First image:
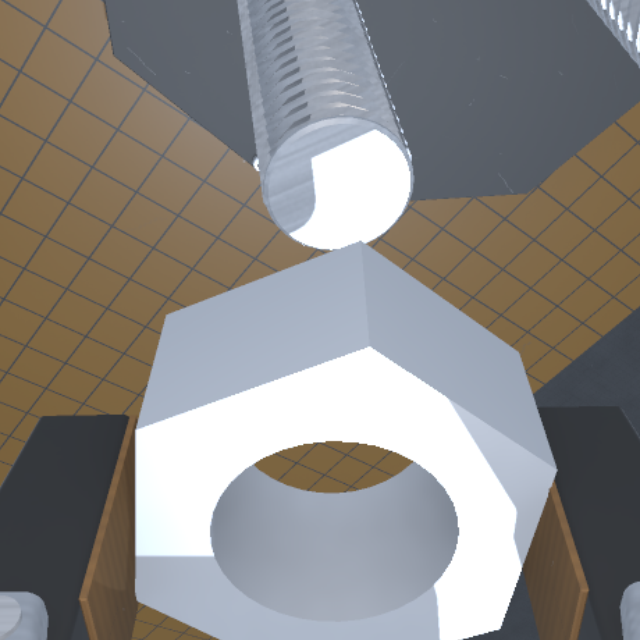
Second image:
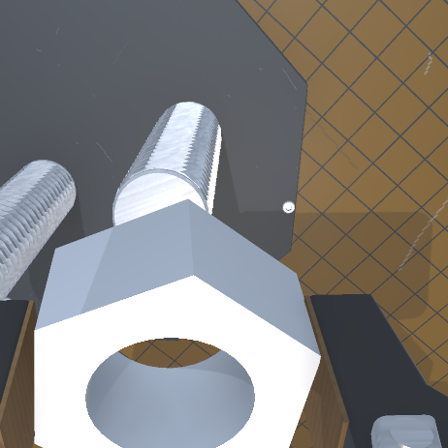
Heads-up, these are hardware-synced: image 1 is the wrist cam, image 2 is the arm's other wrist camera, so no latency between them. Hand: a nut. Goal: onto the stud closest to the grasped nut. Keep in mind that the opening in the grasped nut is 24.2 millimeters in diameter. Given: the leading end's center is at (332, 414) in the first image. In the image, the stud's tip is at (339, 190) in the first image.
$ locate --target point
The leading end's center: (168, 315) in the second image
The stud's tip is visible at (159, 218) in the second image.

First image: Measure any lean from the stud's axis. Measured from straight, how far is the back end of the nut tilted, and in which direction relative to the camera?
10°, toward the camera
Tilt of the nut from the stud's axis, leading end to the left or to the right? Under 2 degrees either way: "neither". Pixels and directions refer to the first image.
right
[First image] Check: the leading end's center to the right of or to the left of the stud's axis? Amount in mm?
6.9 mm left
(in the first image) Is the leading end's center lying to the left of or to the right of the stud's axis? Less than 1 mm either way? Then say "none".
left
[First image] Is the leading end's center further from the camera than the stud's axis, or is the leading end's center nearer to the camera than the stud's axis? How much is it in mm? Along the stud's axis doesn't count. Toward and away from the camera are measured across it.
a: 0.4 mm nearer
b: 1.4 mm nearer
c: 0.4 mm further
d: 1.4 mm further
b
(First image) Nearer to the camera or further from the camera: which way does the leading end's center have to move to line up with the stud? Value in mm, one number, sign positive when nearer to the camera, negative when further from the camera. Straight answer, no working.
-1.4
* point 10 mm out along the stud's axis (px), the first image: (348, 227)
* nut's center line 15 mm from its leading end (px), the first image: (334, 501)
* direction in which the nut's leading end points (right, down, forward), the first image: [-0.01, -0.60, 0.80]
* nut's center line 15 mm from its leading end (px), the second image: (169, 376)
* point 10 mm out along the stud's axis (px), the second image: (154, 233)
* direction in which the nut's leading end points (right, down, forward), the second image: [-0.01, -0.60, 0.80]
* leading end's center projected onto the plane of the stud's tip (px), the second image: (189, 220)
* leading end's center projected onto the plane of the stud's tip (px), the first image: (293, 192)
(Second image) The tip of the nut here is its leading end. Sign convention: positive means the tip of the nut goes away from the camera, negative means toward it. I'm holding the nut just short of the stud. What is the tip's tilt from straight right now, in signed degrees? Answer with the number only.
-8
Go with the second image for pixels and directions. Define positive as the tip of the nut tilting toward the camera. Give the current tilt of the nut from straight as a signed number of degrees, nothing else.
8
